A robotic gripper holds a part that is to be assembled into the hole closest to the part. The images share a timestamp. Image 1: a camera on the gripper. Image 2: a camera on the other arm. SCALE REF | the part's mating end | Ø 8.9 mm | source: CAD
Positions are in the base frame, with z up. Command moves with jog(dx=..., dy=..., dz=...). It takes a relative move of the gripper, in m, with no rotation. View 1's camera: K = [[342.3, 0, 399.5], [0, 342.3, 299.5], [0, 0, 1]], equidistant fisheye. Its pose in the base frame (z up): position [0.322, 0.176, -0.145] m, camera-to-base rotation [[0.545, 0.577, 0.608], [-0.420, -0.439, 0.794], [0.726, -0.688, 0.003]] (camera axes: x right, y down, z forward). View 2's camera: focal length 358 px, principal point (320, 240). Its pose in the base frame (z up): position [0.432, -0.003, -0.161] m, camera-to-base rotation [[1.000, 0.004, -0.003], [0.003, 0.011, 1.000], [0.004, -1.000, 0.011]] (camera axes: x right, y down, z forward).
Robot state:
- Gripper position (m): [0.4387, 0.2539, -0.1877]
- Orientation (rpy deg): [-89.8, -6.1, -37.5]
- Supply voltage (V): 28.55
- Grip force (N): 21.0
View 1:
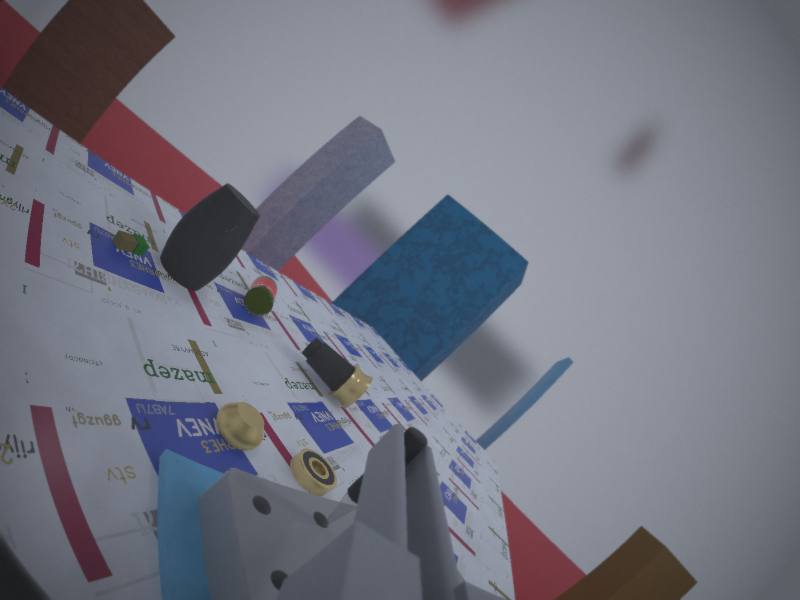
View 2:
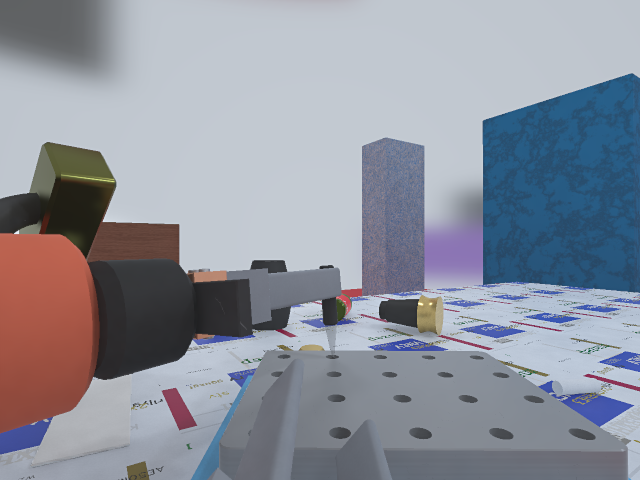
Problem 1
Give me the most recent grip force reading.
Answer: 21.0 N
